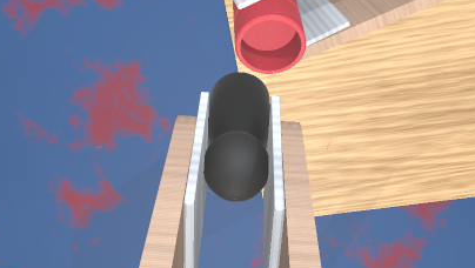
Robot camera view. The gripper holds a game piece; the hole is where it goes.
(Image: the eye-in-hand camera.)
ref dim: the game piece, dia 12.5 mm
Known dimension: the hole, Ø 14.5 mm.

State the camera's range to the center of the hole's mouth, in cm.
13.8 cm
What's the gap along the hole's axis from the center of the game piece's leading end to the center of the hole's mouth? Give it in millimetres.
18 mm
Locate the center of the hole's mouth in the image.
[270, 46]
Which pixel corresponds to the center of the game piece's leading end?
[239, 99]
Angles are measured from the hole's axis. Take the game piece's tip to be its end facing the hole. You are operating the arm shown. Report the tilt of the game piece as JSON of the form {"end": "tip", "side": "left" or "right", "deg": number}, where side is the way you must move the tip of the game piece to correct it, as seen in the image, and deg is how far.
{"end": "tip", "side": "left", "deg": 2}
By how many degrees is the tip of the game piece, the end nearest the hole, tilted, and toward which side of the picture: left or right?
2° to the right
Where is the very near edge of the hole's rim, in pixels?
[268, 20]
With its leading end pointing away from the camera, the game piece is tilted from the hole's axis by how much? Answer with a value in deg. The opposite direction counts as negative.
15
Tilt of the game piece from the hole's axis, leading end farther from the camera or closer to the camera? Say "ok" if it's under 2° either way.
Farther
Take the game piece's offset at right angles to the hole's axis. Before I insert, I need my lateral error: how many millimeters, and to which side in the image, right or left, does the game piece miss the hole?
8 mm, left
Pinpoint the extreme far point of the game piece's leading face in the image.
[242, 124]
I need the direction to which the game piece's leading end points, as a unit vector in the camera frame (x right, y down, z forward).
[0.03, -0.24, 0.97]
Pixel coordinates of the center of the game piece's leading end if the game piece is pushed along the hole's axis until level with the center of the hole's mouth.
[237, 49]
